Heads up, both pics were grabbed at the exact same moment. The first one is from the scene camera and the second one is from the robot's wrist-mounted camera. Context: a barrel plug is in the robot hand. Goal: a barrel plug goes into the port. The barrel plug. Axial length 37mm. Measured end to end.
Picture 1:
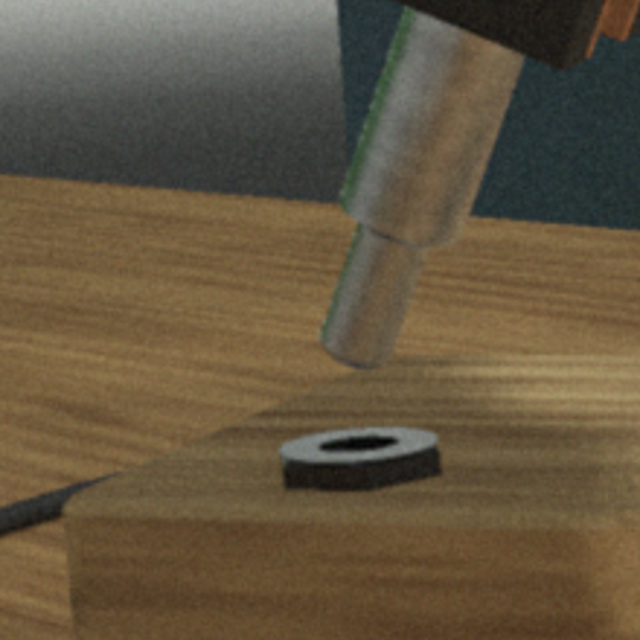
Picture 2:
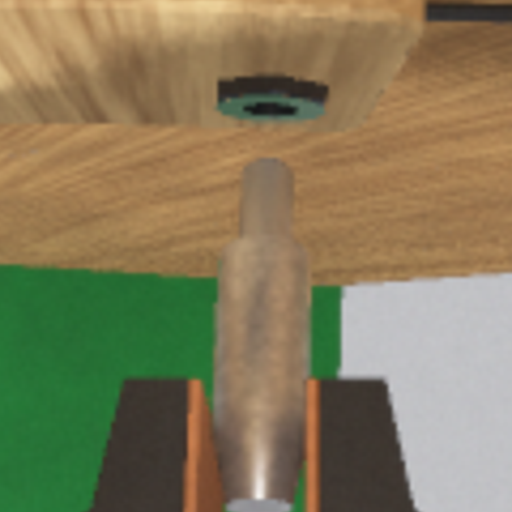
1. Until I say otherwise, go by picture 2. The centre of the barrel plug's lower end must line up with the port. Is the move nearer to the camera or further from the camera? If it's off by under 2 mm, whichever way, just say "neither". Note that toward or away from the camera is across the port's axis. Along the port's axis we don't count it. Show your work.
Picture 2: tip at (267, 168), port at (270, 109)
Picture 1: tip at (350, 358), port at (358, 444)
Let g be the gap along the axis, d the offset away from picture 2's camera, and s the offset to the right in picture 2
s ≈ -0.1 mm
In picture 2 it looks 6.2 mm out along the axis: 0.97 g + 0.24 d = 6.2
In picture 1 it looks -0.1 mm across the axis (right is positive): -0.91 d - 0.41 s = -0.1
Solving: g = 6.4 mm, d = 0.2 mm
Answer: neither

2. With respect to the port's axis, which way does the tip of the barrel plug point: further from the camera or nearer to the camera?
further
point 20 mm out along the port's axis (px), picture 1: (337, 170)
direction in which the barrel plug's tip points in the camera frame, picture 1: [-0.32, 0.92, 0.23]
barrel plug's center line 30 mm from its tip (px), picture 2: (260, 439)
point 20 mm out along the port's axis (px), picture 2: (263, 298)
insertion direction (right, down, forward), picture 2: [0.03, -1.00, -0.02]
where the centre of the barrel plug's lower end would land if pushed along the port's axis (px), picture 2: (270, 109)
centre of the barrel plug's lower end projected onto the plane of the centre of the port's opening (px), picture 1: (357, 444)
